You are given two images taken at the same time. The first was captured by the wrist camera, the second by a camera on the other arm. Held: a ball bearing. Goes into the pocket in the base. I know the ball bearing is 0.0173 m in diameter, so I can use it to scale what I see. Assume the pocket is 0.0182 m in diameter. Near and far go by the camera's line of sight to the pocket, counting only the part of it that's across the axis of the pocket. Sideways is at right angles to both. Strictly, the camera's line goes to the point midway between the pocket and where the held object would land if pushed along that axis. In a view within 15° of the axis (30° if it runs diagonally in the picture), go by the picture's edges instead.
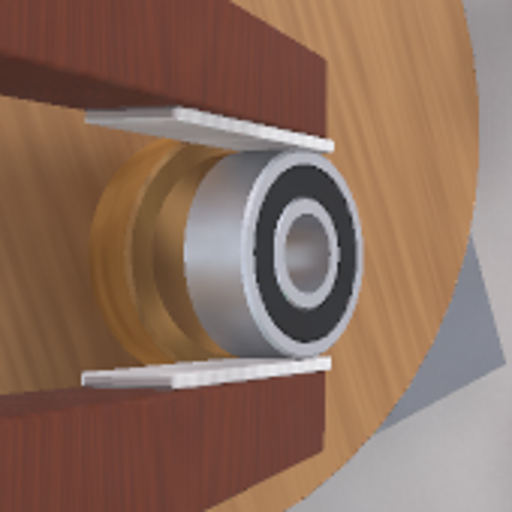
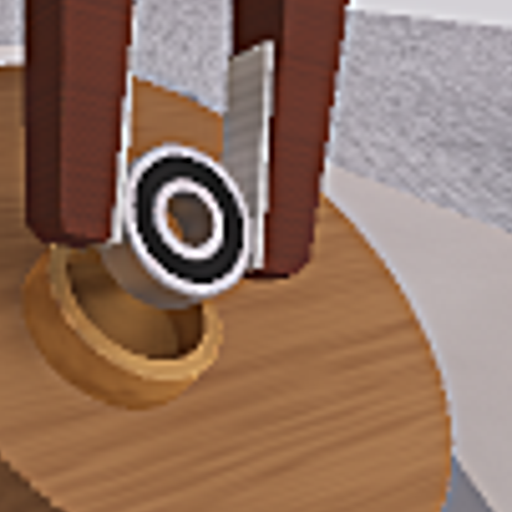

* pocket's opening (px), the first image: (244, 254)
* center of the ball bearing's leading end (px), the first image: (251, 254)
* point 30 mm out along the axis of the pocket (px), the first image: (467, 249)
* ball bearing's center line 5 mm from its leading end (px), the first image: (301, 253)
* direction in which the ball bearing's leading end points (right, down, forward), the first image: [-0.90, 0.02, 0.43]
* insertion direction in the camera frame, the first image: [-0.70, 0.02, 0.72]
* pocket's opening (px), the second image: (137, 294)
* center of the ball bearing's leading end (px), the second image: (158, 235)
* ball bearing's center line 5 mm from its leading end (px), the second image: (186, 221)
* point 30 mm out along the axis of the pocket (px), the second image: (298, 111)
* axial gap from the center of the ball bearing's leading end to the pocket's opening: 6.5 mm
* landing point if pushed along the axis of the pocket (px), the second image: (129, 270)
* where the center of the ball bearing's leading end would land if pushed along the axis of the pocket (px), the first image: (209, 255)
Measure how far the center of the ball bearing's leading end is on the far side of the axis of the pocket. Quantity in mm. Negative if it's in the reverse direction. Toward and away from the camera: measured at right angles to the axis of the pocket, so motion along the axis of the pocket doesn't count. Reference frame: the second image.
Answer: 2.5
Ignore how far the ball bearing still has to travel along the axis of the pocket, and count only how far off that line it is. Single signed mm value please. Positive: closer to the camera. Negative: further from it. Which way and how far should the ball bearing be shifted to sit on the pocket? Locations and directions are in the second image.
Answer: 2.5
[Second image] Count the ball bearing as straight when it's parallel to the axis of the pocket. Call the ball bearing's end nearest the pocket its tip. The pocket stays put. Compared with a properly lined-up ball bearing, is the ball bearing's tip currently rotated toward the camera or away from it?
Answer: The tip is rotated 15° away from the camera.
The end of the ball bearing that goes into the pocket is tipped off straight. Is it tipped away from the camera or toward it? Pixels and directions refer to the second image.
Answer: away
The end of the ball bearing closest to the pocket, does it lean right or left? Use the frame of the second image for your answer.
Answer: It leans left.
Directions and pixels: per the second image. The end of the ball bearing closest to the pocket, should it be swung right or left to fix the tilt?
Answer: It should be swung right.
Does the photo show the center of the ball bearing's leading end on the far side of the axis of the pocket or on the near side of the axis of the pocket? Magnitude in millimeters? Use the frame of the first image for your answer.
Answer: near side, 3.5 mm
